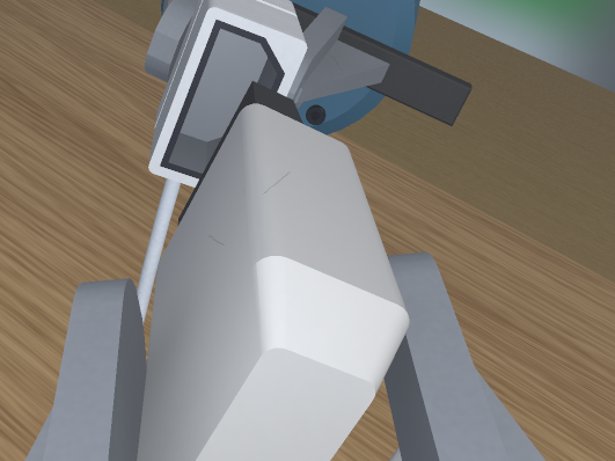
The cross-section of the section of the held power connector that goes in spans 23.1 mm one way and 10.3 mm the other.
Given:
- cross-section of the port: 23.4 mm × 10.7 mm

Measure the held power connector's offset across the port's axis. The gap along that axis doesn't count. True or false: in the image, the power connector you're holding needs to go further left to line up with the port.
True

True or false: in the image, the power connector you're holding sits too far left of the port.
False

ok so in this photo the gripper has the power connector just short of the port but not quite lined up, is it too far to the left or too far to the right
too far to the right

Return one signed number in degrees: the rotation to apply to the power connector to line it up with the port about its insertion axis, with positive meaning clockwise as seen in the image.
-6

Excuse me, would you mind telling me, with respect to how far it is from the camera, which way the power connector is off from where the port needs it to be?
Too far from the camera

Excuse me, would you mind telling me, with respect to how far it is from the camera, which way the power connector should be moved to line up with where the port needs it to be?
Nearer the camera
